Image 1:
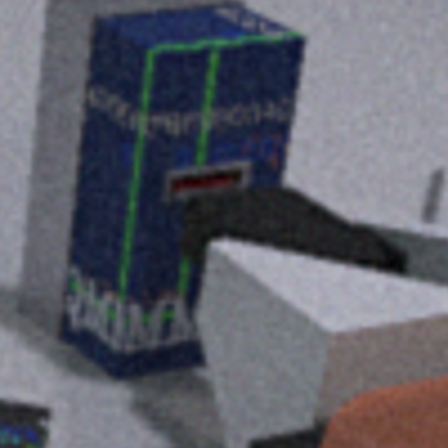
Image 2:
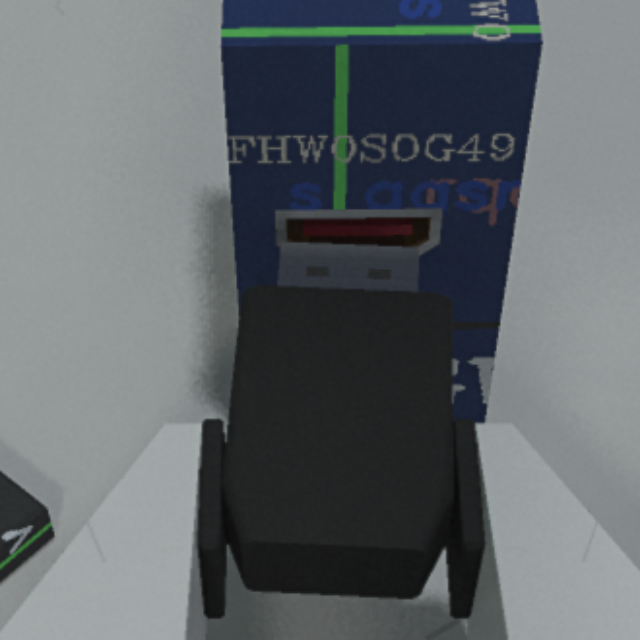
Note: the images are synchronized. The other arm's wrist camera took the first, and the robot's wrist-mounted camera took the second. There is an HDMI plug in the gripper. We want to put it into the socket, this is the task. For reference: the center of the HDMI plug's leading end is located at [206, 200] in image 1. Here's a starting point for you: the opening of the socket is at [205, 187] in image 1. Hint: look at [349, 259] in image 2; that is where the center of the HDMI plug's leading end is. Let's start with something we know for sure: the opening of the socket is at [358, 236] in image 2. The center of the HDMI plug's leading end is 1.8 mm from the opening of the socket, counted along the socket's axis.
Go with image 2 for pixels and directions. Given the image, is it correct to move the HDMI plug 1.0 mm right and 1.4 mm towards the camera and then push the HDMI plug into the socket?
No. Swing the HDMI plug's tail end 3° right, pivoting on its tip. Then make that move, and guide it straight in.
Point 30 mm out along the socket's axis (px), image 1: [315, 254]
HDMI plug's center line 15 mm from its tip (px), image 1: [254, 232]
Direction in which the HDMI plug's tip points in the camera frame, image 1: [-0.40, -0.50, 0.77]
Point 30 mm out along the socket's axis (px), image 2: [366, 469]
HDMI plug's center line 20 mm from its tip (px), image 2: [341, 408]
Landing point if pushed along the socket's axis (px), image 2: [348, 246]
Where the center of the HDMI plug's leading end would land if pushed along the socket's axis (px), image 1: [200, 196]

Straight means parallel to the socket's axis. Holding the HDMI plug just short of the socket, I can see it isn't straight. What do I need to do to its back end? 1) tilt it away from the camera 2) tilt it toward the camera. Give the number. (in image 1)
1
